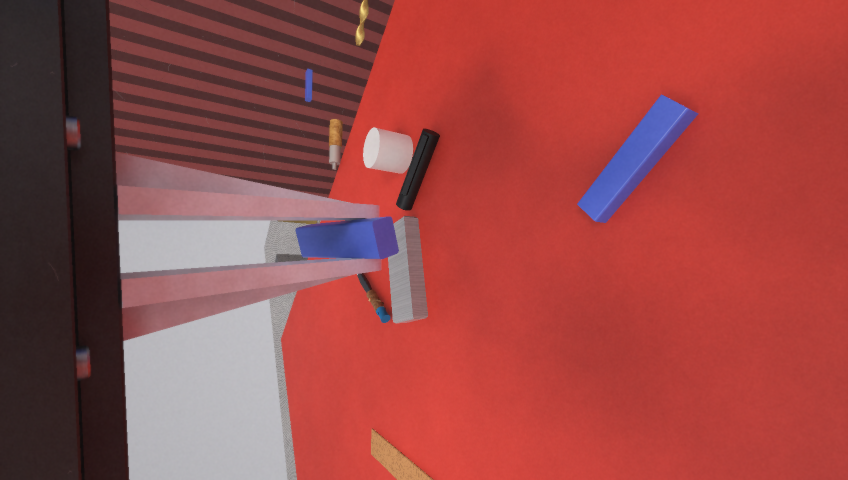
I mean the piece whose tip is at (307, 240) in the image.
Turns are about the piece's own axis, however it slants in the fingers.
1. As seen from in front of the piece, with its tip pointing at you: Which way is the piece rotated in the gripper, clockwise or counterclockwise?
clockwise

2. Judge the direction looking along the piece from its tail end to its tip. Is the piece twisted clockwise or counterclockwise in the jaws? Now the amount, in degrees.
counterclockwise, 13 deg
